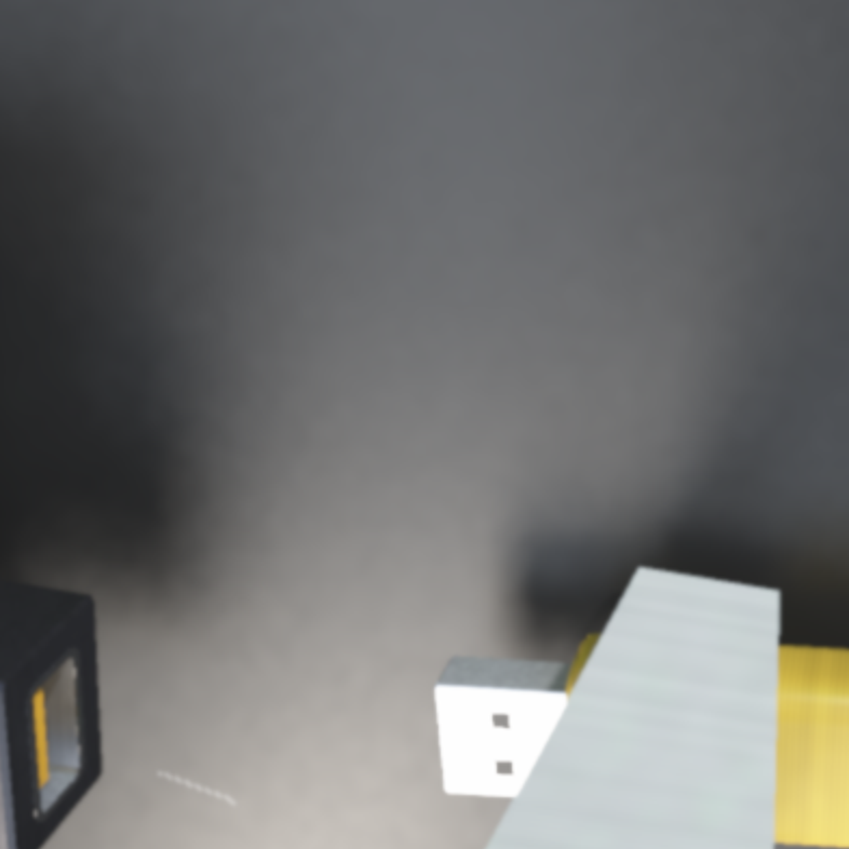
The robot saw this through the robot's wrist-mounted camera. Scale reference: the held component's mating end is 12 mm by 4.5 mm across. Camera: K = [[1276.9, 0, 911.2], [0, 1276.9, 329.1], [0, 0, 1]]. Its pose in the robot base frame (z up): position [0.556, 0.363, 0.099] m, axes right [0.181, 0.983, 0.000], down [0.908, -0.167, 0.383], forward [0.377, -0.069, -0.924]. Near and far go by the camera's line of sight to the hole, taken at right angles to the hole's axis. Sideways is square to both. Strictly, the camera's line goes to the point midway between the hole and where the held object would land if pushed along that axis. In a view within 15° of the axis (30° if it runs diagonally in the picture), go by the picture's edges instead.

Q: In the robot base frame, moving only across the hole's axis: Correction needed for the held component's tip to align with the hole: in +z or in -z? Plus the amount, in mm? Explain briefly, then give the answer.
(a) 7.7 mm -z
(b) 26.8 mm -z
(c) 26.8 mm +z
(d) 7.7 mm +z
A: Move down in the image ≈ 5.8 mm, along [0.67, -0.27, 0.69]
Move away from the camera ≈ -5.1 mm, along [0.64, -0.26, -0.73]
z: 5.8 × 0.69 + -5.1 × -0.73 = 7.7 mm
Answer: d

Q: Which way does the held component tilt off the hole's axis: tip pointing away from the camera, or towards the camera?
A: away

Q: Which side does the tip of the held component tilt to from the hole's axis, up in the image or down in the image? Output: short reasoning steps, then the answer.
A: Tip at (447, 723)
30 mm back along its center line: (776, 744)
If it were straight, that would be at (773, 775)
The difference has a component of 30.6 px up in the image
At about 11.5 px/mm, that's 30.6 / 11.5 = 2.7 mm
Its back end leans asin(2.7 / 30) = 5° that way, so its tip points down in the image
Answer: down

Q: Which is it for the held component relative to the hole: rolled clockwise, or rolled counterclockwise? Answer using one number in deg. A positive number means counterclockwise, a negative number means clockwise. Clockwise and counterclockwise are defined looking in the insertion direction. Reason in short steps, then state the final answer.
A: Across its tip, its midline runs from (442, 669) to (452, 775)
Matched to the hole, that would run from (442, 669) to (452, 775)
So it's rolled about 0°
Answer: 0

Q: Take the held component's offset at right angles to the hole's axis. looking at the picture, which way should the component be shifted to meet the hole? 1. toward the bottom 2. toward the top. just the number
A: 1

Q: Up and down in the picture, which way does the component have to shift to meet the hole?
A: Down

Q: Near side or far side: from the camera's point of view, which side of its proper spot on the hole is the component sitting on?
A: Far side

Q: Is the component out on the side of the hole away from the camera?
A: Yes

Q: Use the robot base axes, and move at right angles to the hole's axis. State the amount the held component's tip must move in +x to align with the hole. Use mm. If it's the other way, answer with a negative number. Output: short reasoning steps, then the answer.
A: Move down in the image ≈ 5.8 mm, along [0.67, -0.27, 0.69]
Move away from the camera ≈ -5.1 mm, along [0.64, -0.26, -0.73]
x: 5.8 × 0.67 + -5.1 × 0.64 = 0.6 mm
Answer: 0.6

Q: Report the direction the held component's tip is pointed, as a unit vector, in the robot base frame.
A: [-0.24, -0.97, -0.02]

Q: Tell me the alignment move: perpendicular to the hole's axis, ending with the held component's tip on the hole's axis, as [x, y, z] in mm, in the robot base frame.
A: [0.7, -0.3, 7.8]

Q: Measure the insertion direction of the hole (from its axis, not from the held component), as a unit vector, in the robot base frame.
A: [-0.38, -0.93, 0.00]
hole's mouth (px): (57, 734)
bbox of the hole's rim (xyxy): [32, 653, 79, 815]
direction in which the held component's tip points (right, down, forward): [-1.00, -0.06, -0.01]
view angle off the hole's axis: 65°

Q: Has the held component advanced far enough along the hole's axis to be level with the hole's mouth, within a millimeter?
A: no
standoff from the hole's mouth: 29.9 mm
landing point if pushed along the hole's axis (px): (110, 669)
